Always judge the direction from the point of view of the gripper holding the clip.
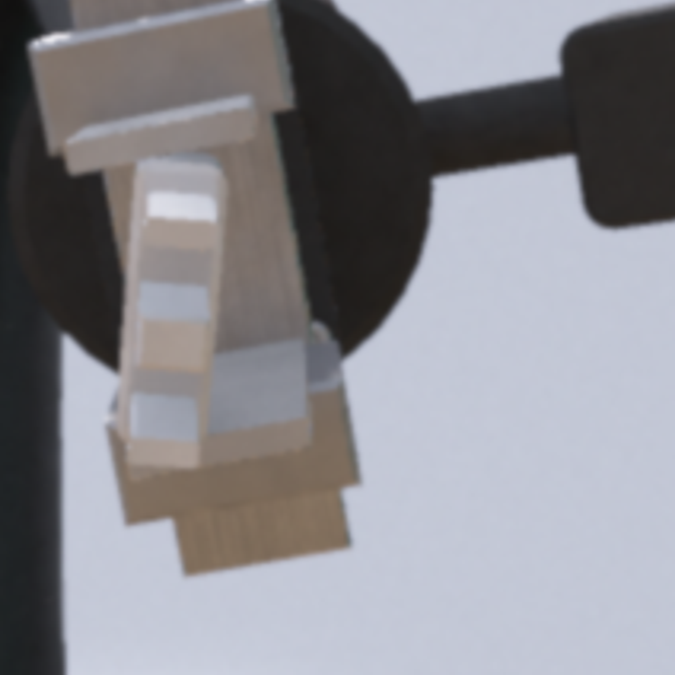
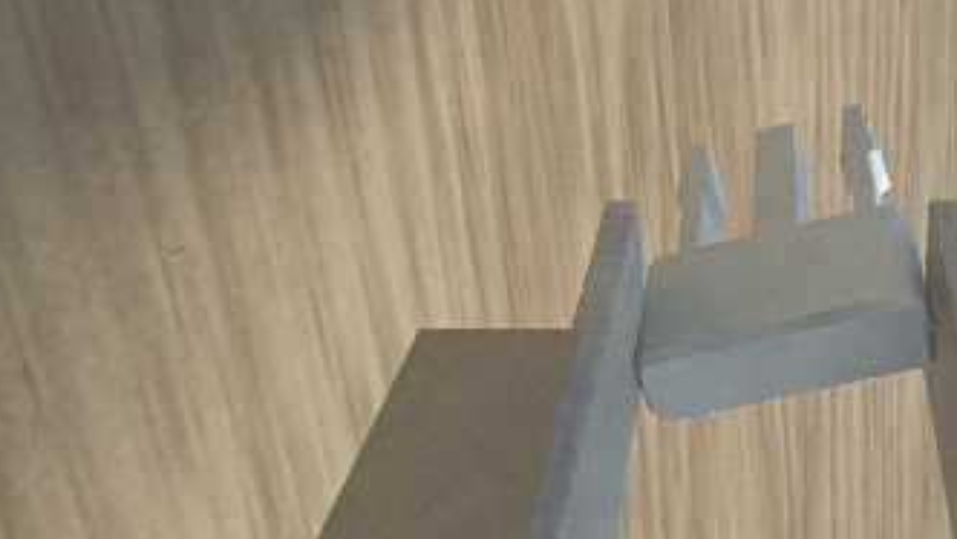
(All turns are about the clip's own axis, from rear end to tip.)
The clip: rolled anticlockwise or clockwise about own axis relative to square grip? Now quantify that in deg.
15° anticlockwise

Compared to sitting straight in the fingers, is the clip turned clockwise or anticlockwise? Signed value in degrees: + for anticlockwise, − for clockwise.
15

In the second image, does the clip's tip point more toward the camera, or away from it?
away
